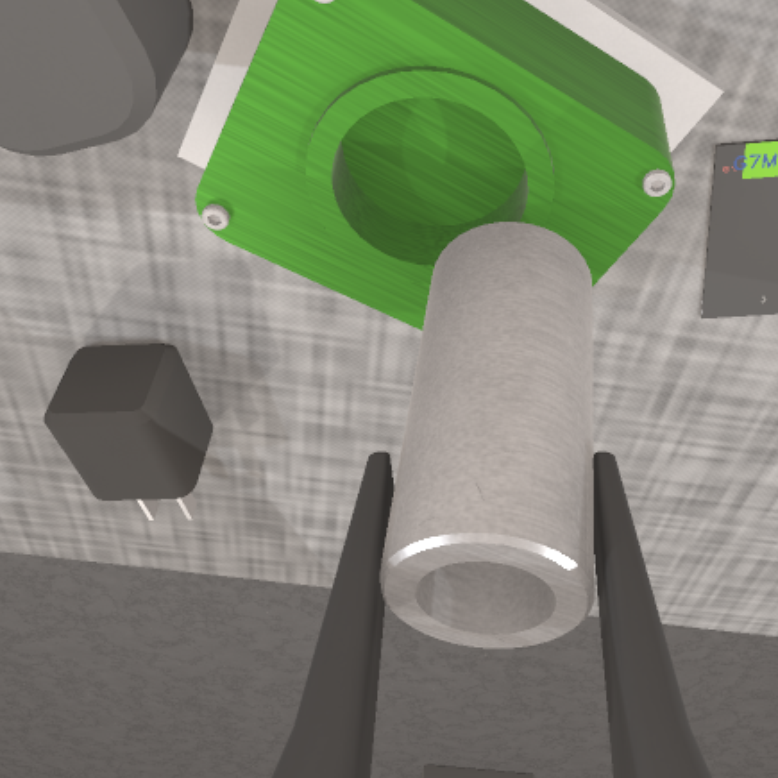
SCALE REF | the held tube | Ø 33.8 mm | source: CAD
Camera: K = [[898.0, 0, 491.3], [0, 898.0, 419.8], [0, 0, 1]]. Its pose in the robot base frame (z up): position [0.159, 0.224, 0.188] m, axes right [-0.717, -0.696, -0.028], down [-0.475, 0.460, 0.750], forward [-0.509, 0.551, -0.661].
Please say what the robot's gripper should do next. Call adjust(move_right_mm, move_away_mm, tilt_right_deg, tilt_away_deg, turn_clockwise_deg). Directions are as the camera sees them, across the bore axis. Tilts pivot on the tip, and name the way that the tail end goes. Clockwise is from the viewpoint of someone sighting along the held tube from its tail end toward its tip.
adjust(-18.2, -17.8, 2, 0, 0)
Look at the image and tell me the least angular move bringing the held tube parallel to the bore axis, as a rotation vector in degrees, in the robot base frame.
[2, -2, 0]
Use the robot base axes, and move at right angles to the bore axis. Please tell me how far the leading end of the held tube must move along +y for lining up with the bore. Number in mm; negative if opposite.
-2
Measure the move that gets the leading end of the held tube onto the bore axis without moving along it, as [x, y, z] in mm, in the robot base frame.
[25.3, -1.9, 0.0]
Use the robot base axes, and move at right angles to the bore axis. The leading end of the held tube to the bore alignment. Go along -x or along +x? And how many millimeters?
+x, 25 mm
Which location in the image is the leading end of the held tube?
(511, 288)
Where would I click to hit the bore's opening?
(430, 188)
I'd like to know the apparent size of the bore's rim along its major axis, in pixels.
197 px
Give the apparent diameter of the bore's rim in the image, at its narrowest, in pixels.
166 px
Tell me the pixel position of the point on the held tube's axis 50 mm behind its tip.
(496, 474)
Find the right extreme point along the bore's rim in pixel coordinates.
(527, 196)
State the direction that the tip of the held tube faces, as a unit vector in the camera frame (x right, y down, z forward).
[0.07, -0.75, 0.66]
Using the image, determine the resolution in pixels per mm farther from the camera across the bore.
4.2
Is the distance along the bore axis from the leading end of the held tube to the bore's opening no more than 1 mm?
No
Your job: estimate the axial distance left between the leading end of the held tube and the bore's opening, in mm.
8 mm
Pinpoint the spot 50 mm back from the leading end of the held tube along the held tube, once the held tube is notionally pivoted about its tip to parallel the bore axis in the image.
(508, 475)
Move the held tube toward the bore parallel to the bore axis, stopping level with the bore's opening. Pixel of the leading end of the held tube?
(512, 265)
